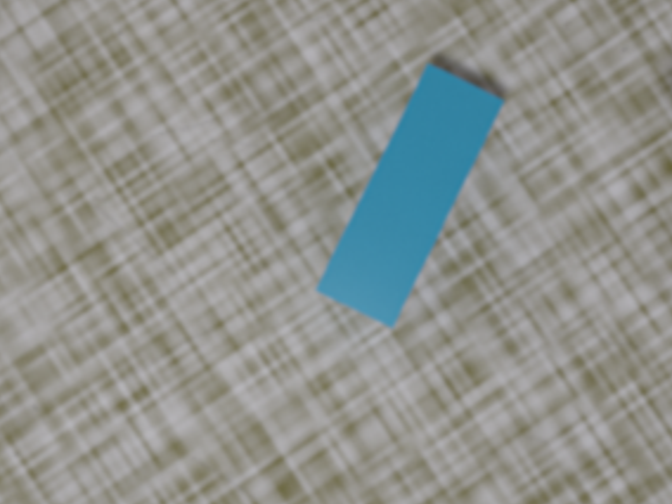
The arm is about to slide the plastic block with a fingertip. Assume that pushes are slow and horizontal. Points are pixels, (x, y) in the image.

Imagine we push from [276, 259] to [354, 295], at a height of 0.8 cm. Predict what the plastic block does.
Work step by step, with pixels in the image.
In the image, it goes mostly right.
The center of mass is at [409, 196].
The push's line passes below the center of mass.
Pushing right, below the center of mass, turns it counterclockwise.
Answer: It slides, and turns counterclockwise by about 25° (seen from above).
